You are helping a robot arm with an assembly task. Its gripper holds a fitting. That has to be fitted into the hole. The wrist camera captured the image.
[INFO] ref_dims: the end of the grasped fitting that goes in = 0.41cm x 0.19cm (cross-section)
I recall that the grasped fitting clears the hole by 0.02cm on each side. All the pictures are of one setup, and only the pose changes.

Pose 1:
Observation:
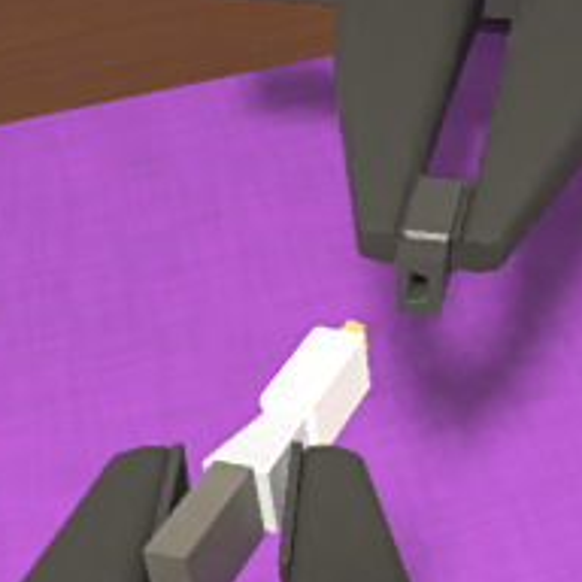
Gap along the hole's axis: 25 mm

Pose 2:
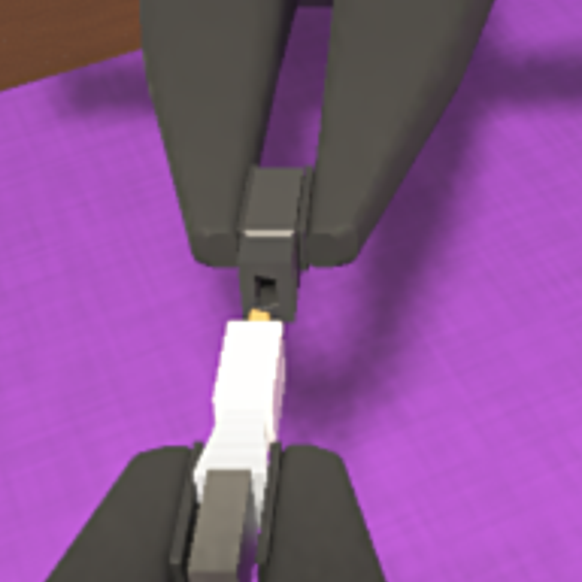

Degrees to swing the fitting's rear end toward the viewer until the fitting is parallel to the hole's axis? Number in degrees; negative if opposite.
0.0
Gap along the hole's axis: 6 mm

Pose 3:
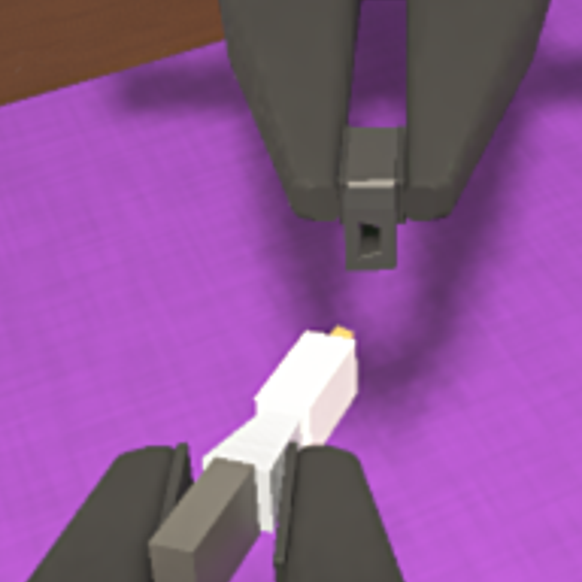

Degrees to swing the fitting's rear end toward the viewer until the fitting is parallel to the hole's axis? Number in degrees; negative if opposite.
-1.6
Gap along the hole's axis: 15 mm

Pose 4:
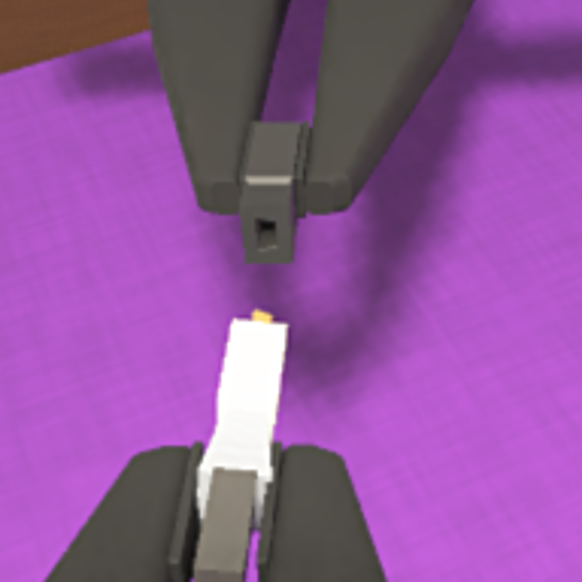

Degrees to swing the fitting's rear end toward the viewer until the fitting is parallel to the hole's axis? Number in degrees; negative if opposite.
-0.2
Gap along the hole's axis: 20 mm

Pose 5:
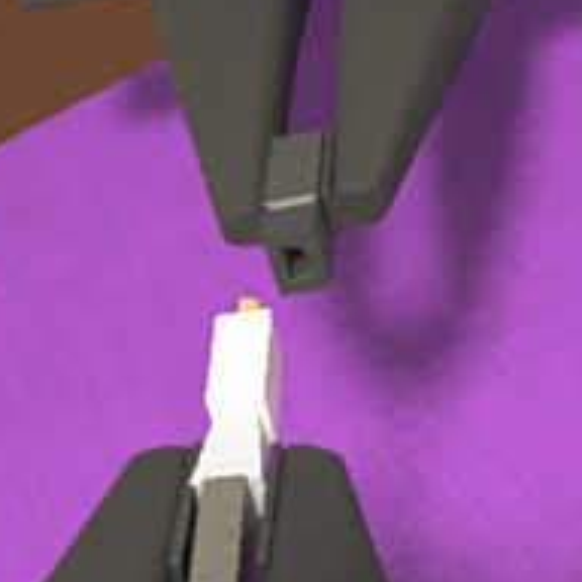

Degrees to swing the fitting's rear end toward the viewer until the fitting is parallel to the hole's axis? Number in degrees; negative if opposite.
2.6
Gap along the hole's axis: 5 mm

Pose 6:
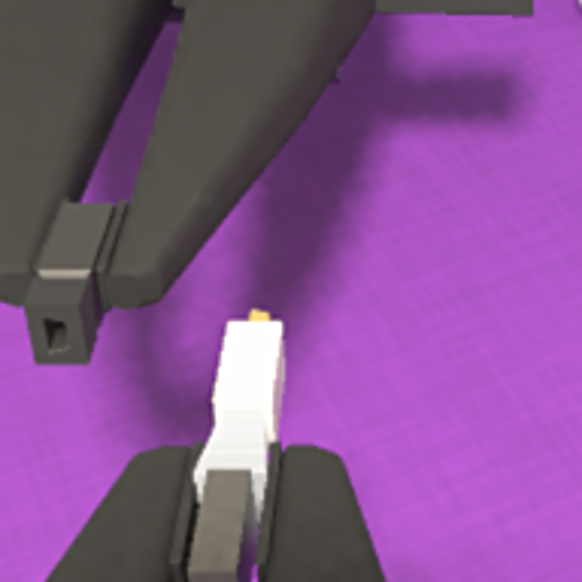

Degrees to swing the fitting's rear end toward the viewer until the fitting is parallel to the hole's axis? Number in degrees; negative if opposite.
-0.2
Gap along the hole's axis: 0 mm

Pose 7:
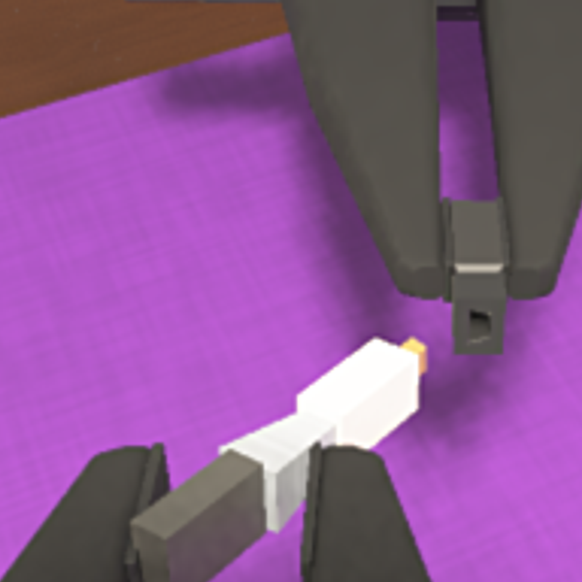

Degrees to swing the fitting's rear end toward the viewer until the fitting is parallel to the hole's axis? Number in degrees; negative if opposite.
-7.5
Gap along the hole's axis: 12 mm

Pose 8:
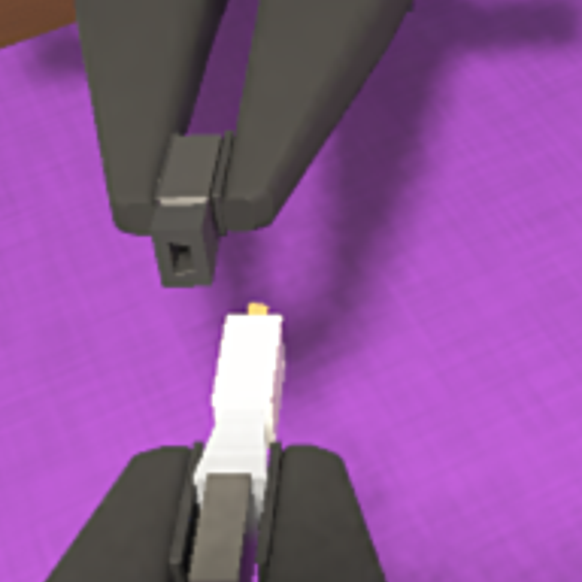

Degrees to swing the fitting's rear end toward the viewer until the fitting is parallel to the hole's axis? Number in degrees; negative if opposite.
0.0
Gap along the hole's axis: 13 mm
